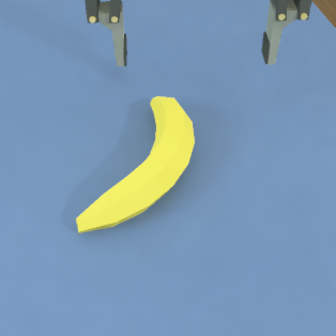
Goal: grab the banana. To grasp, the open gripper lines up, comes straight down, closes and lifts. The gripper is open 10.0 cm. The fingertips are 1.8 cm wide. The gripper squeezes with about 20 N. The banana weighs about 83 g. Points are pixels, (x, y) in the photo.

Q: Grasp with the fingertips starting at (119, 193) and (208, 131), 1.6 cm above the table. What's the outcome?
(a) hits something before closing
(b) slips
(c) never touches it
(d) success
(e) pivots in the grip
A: a
